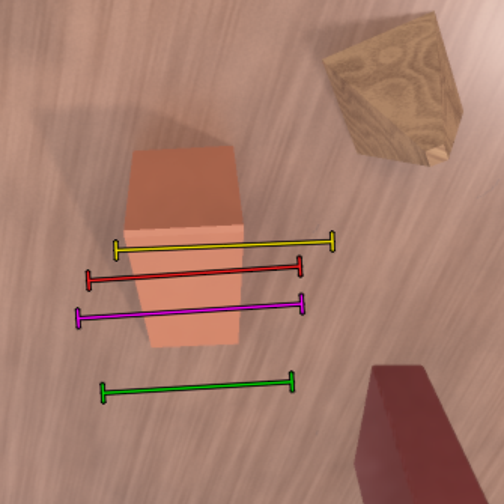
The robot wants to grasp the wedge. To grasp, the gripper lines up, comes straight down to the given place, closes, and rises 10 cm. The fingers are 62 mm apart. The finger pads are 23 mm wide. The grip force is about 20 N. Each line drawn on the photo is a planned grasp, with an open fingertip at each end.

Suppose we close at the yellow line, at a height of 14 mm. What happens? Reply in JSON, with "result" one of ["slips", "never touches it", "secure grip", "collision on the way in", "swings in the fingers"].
{"result": "secure grip"}
